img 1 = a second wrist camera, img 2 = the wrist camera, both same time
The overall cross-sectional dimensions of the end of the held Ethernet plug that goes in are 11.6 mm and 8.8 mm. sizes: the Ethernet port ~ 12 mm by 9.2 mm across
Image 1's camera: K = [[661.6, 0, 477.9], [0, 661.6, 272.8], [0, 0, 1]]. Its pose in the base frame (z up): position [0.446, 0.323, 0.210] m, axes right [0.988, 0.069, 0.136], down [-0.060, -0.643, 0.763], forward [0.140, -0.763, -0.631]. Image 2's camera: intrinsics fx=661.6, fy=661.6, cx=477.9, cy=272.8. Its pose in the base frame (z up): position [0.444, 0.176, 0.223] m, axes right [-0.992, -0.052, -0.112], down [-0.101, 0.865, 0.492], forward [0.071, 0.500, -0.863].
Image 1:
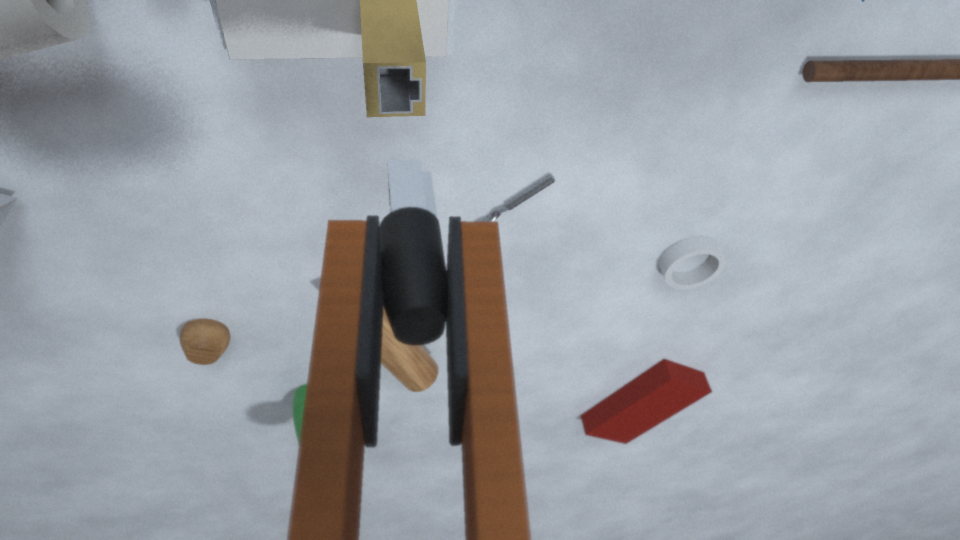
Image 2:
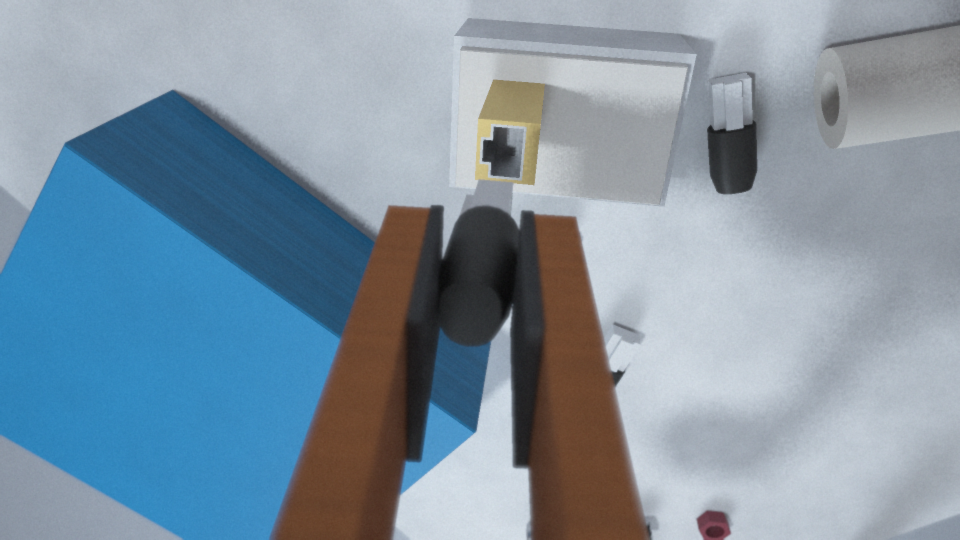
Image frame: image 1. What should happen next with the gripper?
It's lined up and straight, so slide it straight in.
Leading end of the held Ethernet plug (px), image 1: x=404, y=180
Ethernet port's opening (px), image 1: x=395, y=90
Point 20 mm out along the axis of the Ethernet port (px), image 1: x=400, y=144
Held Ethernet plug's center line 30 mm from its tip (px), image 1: x=415, y=293
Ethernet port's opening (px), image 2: x=506, y=152
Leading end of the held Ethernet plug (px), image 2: x=494, y=208
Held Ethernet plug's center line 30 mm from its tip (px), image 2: x=475, y=288
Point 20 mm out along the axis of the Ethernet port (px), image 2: x=499, y=184
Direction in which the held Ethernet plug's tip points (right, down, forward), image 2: [0.11, -0.49, 0.86]
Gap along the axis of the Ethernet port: 32 mm
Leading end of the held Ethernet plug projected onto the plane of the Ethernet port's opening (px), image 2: x=506, y=152
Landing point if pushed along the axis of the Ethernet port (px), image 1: x=395, y=90
